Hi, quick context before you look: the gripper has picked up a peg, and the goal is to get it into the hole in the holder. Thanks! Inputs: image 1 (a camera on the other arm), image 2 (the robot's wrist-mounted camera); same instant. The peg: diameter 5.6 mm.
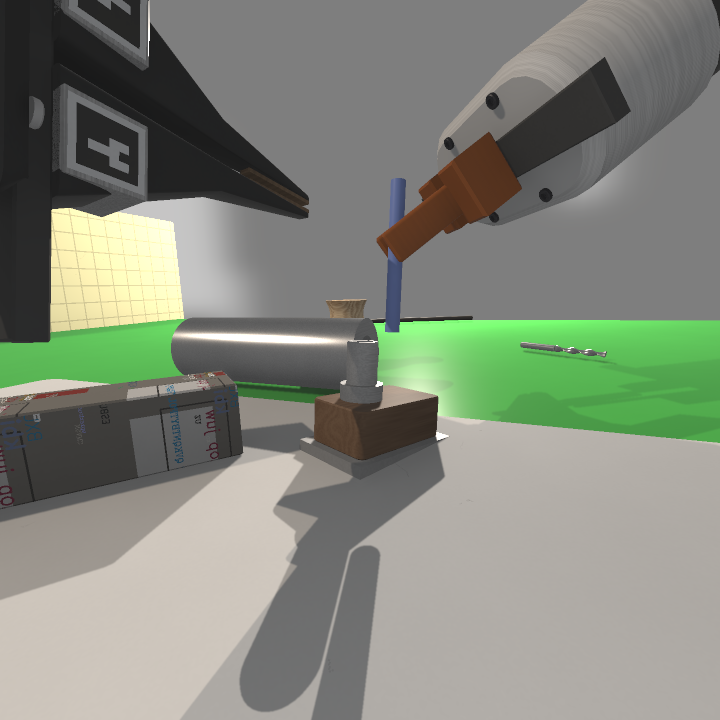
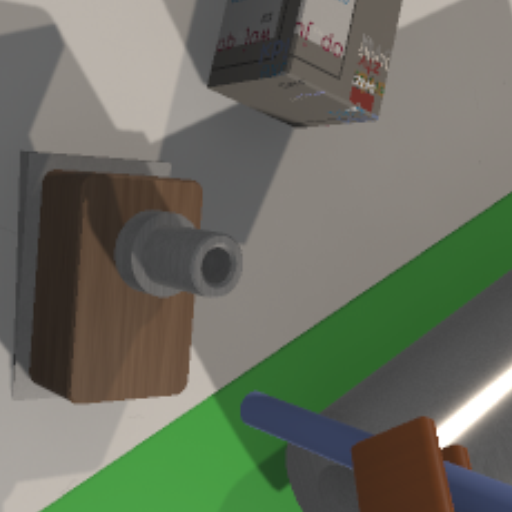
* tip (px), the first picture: (392, 332)
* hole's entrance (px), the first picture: (363, 341)
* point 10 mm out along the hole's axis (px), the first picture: (363, 311)
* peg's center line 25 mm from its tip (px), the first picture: (394, 266)
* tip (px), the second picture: (253, 408)
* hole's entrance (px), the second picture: (218, 266)
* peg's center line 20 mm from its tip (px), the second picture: (341, 443)
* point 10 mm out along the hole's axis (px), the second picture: (260, 275)
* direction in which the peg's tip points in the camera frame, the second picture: [-0.57, -0.10, 0.82]
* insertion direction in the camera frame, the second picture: [-0.57, -0.10, 0.82]
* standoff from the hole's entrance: 0.0022 m
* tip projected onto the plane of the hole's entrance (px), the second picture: (244, 404)
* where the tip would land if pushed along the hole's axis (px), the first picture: (391, 337)
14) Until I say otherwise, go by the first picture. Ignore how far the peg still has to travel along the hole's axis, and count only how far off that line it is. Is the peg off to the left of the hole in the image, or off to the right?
It's off to the right.
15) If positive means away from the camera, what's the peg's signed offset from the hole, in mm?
+22.0 mm
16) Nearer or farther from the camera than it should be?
farther
